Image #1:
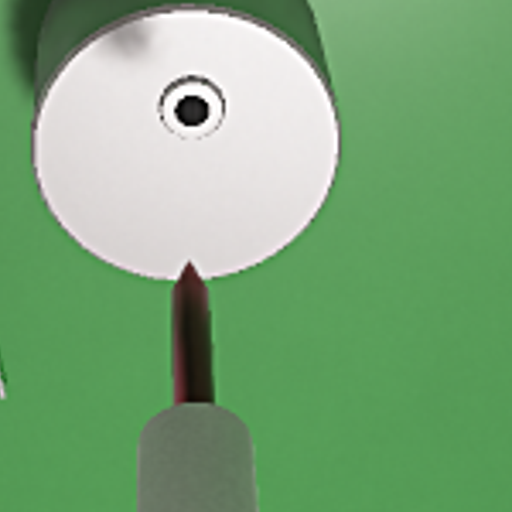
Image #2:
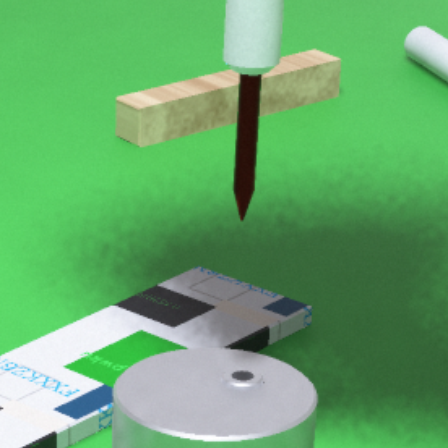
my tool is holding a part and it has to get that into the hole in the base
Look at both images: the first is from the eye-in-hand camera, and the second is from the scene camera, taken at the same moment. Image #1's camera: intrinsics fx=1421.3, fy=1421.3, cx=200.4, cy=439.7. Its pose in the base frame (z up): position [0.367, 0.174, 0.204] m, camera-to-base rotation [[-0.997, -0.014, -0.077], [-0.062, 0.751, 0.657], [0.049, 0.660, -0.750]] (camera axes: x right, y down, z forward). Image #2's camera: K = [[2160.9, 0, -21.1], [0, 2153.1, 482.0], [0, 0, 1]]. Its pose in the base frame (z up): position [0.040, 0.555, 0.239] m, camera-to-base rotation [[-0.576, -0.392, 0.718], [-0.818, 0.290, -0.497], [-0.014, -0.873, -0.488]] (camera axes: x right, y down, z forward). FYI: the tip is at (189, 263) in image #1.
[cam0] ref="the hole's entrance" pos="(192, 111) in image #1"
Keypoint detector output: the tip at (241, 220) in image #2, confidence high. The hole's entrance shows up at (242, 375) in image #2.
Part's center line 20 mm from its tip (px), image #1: (192, 363)
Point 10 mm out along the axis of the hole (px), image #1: (195, 147)
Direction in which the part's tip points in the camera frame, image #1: [-0.02, -0.63, 0.78]
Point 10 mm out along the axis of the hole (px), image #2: (244, 334)
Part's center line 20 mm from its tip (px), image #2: (247, 128)
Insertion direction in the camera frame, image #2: [0.01, 0.87, 0.49]
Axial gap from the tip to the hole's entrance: 36 mm
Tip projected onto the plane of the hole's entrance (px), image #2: (234, 373)
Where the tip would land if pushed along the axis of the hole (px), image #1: (177, 115)

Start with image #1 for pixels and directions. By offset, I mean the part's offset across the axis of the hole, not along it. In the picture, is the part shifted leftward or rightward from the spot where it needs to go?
It's shifted leftward.

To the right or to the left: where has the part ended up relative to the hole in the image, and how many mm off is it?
To the left, 2 mm

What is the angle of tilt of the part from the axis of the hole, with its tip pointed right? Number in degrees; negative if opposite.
1

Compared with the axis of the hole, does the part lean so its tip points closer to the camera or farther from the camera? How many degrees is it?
2° farther
